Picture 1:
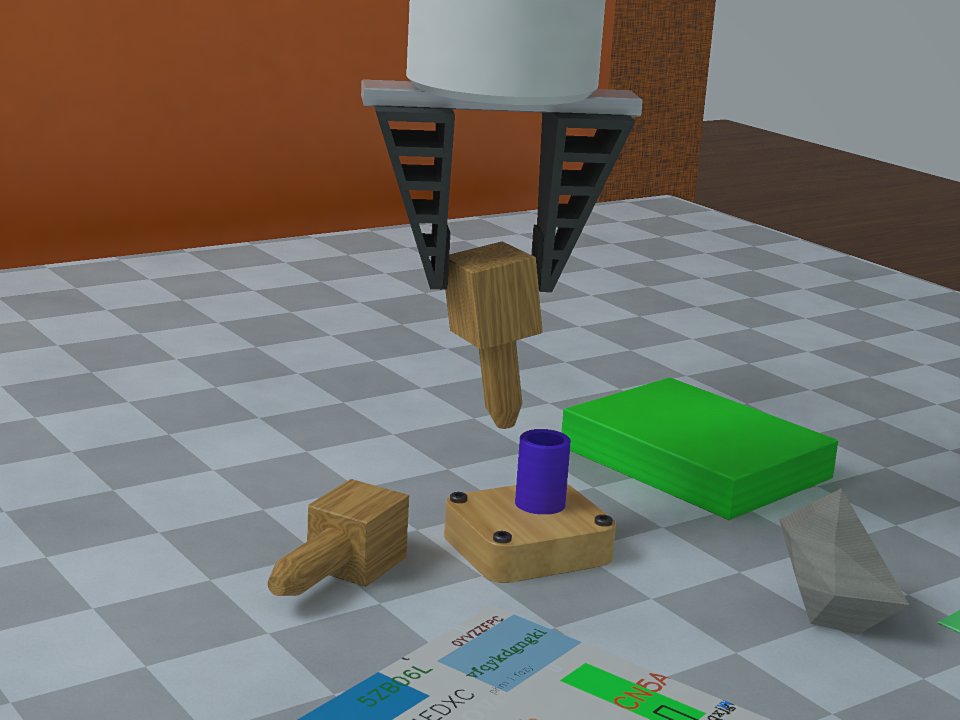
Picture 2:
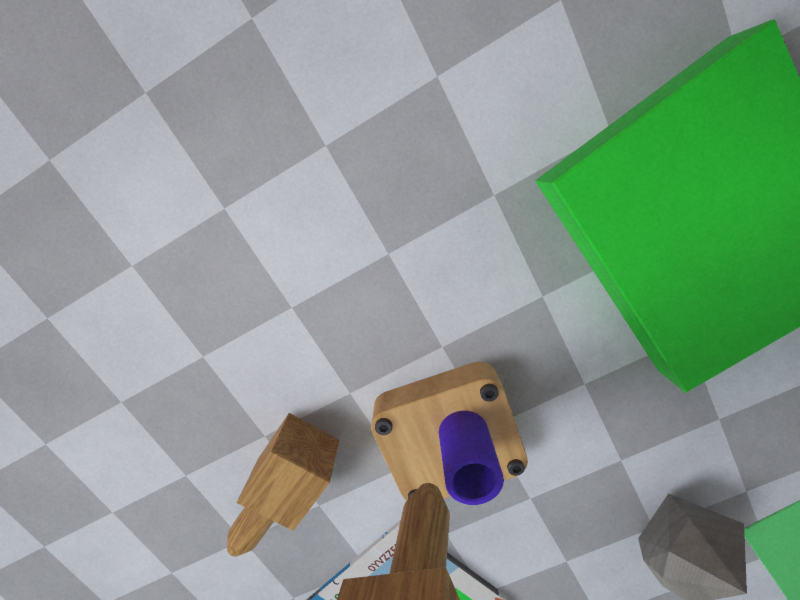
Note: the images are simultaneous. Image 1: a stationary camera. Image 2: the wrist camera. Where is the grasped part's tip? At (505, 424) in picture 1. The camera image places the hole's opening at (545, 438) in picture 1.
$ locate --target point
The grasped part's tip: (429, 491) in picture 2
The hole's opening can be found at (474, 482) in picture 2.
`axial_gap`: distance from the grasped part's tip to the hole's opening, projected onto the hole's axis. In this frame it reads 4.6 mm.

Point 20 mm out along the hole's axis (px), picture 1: (549, 386)
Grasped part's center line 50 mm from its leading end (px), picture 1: (492, 295)
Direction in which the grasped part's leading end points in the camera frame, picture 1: [0.10, 0.93, 0.36]
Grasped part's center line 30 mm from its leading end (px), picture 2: (415, 586)
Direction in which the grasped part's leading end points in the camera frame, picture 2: [0.17, -0.33, 0.93]
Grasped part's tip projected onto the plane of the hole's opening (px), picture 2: (428, 481)
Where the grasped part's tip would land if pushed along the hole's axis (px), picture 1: (505, 436)

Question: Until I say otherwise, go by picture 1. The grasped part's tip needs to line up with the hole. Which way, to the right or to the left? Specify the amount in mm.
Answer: Right, 14.7 mm

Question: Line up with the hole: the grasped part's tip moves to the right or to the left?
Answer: Right

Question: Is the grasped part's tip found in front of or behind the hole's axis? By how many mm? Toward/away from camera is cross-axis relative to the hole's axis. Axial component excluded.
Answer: In front, 1.7 mm

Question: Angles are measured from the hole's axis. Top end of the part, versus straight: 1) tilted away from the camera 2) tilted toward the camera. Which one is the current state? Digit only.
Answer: 2

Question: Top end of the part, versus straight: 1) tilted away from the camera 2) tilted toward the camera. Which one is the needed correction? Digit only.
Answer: 1

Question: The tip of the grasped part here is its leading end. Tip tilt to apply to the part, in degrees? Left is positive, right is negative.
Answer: +9°

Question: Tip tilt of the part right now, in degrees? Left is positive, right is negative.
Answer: -9°

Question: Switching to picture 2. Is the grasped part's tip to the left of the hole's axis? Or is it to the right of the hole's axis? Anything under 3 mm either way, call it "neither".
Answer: Left

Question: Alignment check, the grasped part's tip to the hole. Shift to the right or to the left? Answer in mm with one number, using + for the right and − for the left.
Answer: +14.5
